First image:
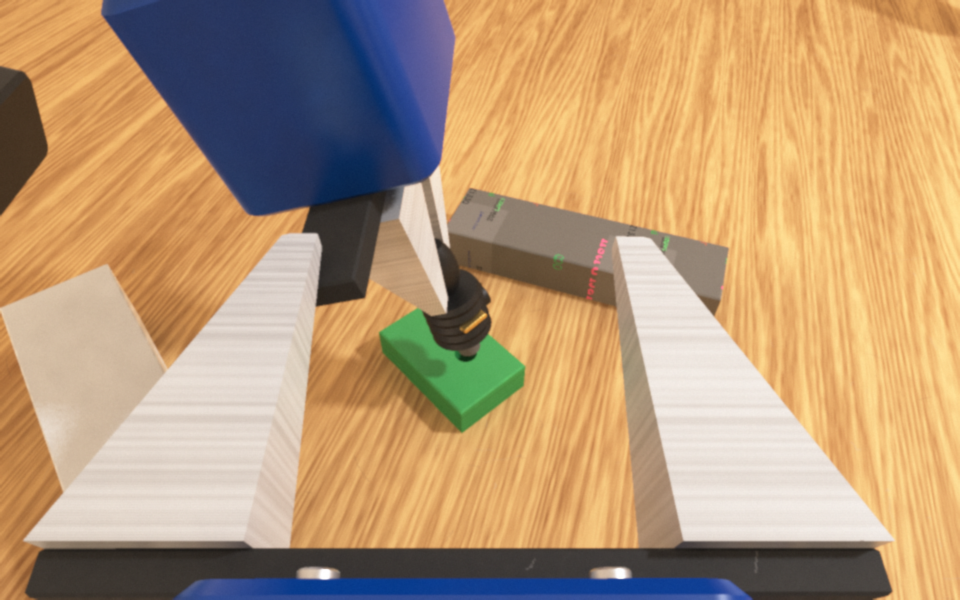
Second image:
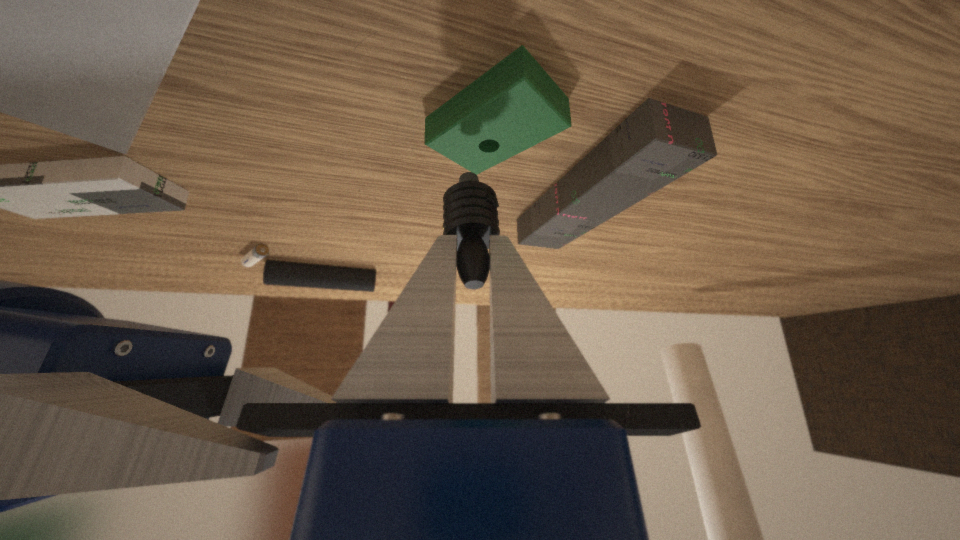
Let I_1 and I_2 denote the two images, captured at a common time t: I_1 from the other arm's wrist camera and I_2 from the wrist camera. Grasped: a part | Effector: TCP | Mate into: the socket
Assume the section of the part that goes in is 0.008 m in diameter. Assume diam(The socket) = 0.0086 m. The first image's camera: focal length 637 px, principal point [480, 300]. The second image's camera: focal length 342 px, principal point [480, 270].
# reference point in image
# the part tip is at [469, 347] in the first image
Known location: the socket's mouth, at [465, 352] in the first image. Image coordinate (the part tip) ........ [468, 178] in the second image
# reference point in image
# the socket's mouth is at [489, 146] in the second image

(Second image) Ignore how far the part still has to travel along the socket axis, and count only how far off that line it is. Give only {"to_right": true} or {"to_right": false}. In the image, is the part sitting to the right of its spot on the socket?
{"to_right": false}
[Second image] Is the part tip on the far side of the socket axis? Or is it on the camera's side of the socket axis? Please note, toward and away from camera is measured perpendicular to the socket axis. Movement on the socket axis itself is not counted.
far side
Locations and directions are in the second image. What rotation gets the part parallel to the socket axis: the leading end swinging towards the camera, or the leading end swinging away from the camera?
towards
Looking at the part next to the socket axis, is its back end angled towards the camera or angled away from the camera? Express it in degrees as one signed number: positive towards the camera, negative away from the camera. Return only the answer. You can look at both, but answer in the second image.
13
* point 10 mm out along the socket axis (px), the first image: [465, 336]
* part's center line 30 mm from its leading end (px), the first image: [447, 288]
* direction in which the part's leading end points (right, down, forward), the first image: [0.23, 0.69, 0.69]
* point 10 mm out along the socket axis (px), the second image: [489, 167]
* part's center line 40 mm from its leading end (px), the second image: [473, 263]
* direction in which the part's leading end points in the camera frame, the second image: [-0.05, -0.87, 0.49]
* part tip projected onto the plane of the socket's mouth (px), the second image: [468, 149]
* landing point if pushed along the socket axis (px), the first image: [470, 371]
